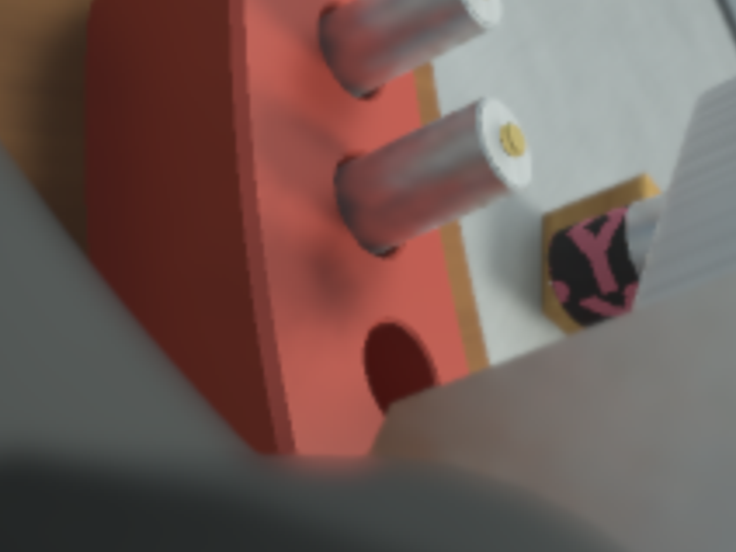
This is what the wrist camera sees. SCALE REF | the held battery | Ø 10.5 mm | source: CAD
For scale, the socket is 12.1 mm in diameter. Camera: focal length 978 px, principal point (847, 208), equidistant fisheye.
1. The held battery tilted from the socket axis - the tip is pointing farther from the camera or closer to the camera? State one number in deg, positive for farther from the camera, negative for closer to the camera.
+2.7

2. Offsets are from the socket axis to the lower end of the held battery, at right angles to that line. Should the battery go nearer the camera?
Yes

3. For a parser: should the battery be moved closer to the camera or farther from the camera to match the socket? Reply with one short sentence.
It should be moved closer to the camera.
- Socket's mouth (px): (403, 376)
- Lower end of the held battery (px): (573, 279)
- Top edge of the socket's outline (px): (383, 321)
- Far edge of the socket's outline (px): (432, 364)
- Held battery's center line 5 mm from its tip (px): (614, 265)
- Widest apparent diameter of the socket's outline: 116 px
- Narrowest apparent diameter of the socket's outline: 65 px
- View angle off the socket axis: 54.5°
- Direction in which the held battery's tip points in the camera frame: [-0.93, 0.31, 0.18]
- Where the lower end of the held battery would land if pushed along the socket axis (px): (423, 336)
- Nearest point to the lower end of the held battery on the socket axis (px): (560, 319)
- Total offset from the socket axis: 7.0 mm
